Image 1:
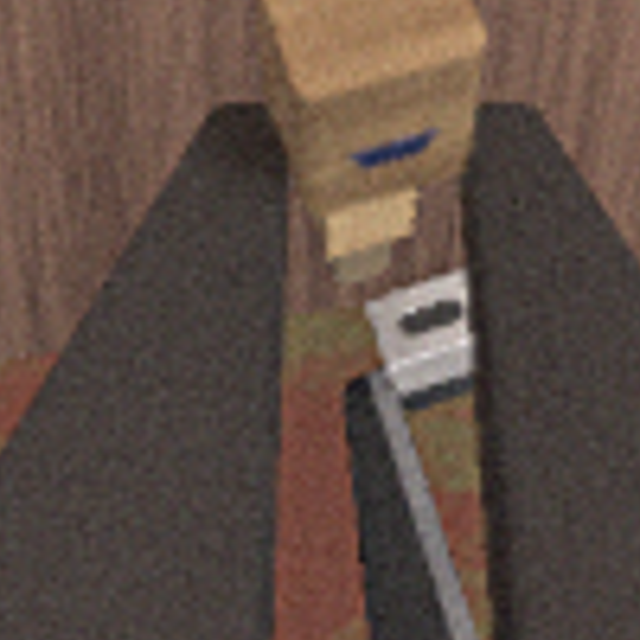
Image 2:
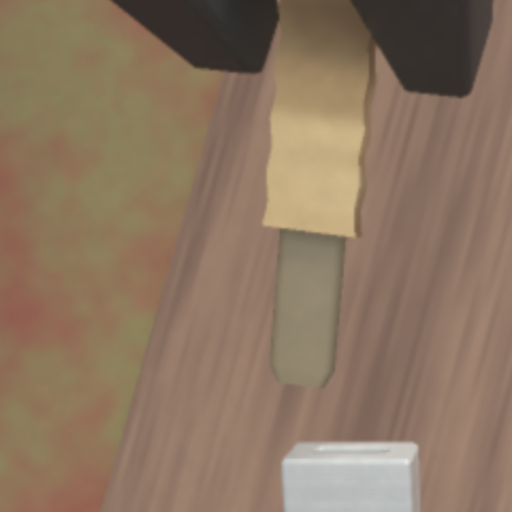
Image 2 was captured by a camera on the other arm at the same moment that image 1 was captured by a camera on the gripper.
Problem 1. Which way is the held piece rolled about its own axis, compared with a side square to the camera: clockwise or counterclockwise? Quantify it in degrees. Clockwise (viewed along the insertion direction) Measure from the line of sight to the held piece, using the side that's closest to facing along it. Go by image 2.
clockwise, 9 deg
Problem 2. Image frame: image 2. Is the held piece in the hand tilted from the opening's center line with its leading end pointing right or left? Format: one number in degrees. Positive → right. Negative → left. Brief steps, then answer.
Leading end at x=300, y=384
30 mm back along its center line: x=328, y=43
If it were straight, that would be at x=279, y=38
The difference has a component of 49.0 px right
At about 11.65 px/mm, that's 49.0 / 11.65 = 4.2 mm
Its tail end leans asin(4.2 / 30) = 8° that way, so its leading end points left
Final answer: -8
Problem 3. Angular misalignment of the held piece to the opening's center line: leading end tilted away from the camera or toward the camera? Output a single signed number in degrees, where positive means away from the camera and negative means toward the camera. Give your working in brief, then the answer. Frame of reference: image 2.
If it were straight, the held piece would be seen about 80° from end-on
It's seen about 83° from end-on
Its tail end leans 83 - 80 = 3° away from the camera, so its leading end points toward the camera
Final answer: -3
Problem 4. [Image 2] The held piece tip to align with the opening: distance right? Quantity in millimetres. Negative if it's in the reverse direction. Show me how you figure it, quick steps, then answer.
Leading end at x=300, y=384, opening at x=350, y=450
Gap along the axis ≈ 5.0 mm
Pushed straight in, it lands at x=303, y=437
Its miss has a component of 46.3 px left
Scale that way ≈ 10.98 px/mm
Offset = 46.3 / 10.98 = 4.2 mm
Final answer: +4.2
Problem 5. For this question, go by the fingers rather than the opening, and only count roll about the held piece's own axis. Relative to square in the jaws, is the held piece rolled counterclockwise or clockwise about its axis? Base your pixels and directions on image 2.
counterclockwise
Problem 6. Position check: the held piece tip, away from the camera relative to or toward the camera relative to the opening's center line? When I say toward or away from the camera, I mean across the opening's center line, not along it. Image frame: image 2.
away
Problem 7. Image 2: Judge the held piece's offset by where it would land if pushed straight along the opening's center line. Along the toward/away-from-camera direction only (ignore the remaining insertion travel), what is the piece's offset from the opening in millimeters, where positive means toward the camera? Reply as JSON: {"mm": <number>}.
{"mm": -6.0}
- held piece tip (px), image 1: x=361, y=273
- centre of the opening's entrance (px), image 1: x=430, y=316
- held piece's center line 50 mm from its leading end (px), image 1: x=366, y=32
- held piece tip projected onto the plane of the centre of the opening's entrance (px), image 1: x=365, y=285
